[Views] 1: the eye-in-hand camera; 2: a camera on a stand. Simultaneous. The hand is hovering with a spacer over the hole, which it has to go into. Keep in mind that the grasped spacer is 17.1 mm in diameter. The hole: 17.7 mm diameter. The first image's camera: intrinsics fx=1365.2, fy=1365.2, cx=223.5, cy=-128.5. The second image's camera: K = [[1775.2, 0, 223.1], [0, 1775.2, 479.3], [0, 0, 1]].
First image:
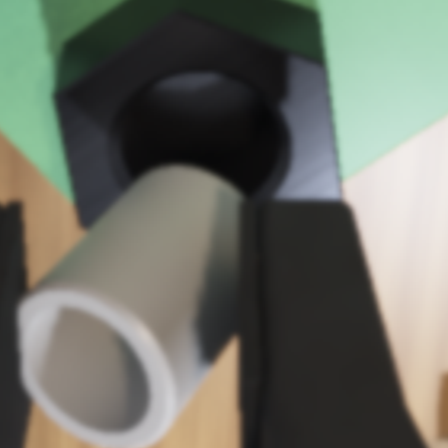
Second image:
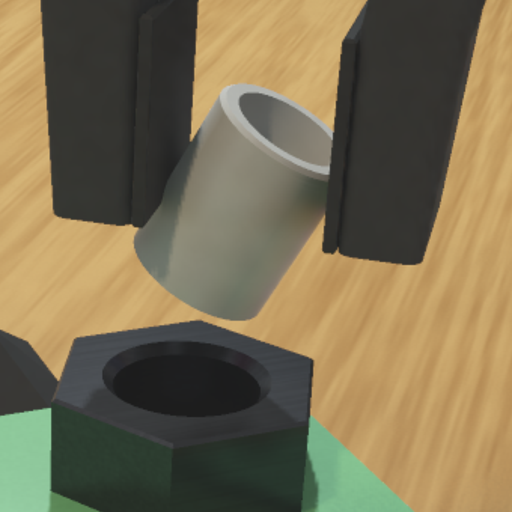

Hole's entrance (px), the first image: (200, 150)
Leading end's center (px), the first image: (197, 242)
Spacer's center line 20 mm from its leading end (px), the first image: (91, 365)
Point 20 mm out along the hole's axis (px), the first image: (196, 268)
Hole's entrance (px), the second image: (187, 377)
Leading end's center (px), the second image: (198, 271)
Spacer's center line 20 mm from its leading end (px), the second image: (286, 134)
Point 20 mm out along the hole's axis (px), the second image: (196, 219)
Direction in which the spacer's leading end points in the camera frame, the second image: [-0.49, 0.70, 0.52]
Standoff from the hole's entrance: 12.5 mm
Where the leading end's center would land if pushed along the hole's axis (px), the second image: (192, 367)
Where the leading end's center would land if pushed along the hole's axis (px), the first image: (199, 171)
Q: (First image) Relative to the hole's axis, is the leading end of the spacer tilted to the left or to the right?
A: Right
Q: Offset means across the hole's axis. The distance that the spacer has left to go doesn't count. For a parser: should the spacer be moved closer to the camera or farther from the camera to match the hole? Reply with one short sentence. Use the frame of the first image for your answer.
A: It should be moved closer to the camera.
